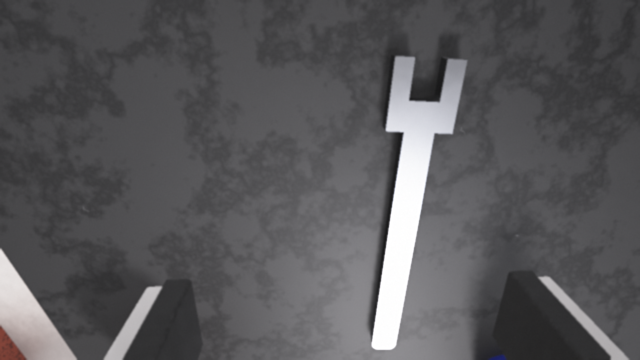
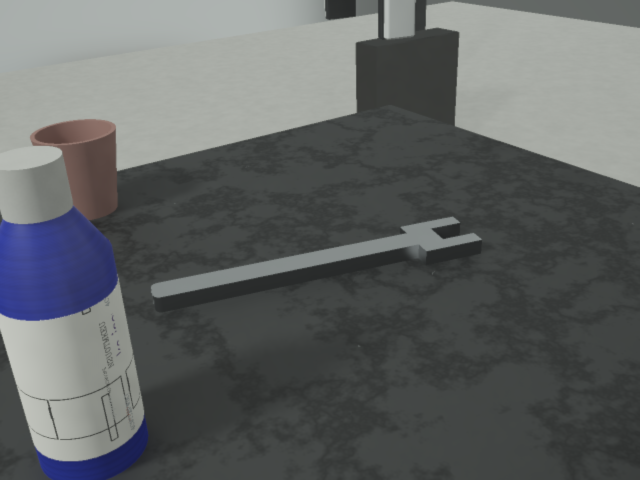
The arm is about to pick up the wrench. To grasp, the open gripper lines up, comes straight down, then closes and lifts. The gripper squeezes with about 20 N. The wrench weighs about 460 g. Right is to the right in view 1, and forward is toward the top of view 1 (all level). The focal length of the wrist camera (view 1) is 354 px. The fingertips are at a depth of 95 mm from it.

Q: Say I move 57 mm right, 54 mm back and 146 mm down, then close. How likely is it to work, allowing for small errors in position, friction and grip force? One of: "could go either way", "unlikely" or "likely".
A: likely

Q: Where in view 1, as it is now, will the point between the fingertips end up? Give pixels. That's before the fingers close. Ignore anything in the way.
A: (404, 215)

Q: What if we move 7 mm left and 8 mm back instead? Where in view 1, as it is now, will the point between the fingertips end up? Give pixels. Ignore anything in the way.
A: (325, 330)

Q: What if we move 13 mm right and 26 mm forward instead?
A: (407, 224)

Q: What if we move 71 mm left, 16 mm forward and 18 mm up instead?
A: (0, 322)

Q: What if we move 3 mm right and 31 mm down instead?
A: (349, 243)
